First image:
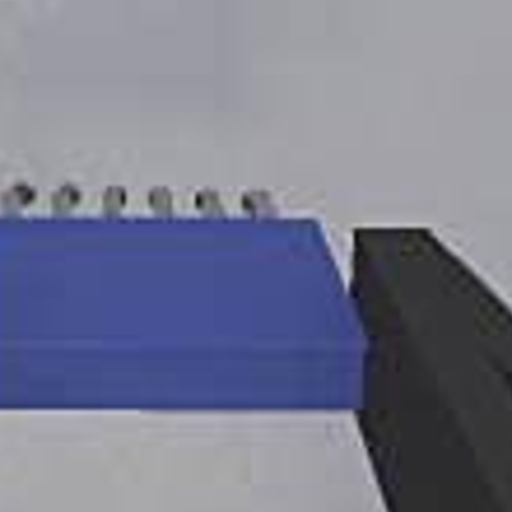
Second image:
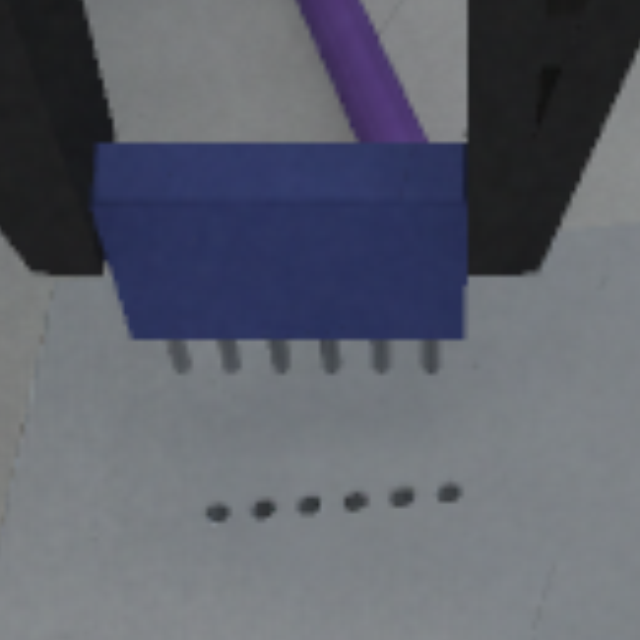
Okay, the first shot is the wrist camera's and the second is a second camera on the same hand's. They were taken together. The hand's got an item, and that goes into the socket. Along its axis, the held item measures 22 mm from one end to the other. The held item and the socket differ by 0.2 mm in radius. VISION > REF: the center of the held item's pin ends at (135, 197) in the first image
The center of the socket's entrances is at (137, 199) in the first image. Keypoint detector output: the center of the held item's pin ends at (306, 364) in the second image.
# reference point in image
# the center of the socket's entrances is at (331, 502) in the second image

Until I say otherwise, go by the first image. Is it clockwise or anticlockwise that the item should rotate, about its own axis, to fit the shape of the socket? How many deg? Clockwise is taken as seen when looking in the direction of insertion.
Anticlockwise, 0.5 degrees
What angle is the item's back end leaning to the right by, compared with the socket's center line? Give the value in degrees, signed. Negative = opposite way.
7.3
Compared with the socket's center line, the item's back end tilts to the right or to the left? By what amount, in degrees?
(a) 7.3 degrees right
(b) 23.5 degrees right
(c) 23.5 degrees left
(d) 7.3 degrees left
a
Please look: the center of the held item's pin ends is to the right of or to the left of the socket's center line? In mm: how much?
Right, 0.3 mm
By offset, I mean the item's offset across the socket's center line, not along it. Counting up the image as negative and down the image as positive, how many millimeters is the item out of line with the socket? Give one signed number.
-2.3 mm
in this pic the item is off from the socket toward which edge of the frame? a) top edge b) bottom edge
a
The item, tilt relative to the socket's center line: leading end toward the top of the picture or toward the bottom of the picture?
Up
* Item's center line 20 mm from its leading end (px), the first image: (169, 362)
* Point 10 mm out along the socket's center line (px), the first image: (132, 226)
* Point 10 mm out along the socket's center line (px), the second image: (305, 404)
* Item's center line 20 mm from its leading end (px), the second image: (282, 188)
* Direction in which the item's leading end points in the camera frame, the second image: [0.00, 0.35, 0.94]
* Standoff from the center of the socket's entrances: 11.5 mm
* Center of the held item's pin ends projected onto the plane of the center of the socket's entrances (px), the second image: (336, 479)
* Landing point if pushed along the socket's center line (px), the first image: (140, 168)
